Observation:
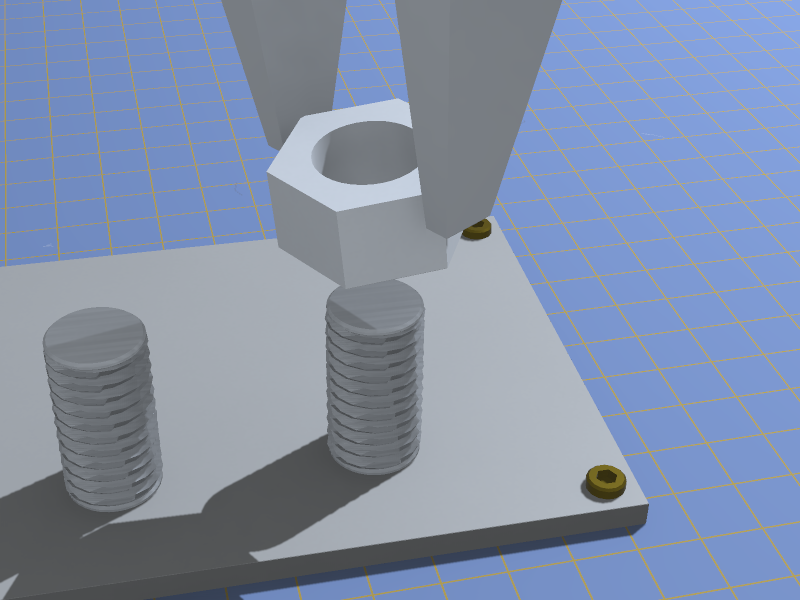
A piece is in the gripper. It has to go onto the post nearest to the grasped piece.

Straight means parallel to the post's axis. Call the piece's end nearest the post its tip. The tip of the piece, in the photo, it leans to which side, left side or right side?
right
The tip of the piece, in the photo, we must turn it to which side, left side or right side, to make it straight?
left
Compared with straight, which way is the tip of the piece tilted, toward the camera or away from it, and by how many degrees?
Away from the camera, 5°
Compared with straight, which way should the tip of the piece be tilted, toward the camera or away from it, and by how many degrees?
Toward the camera, 5°
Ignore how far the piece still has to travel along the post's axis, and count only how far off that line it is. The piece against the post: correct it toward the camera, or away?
away
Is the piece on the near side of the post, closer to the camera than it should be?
Yes
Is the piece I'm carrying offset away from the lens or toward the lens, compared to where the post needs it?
It's offset toward the lens.
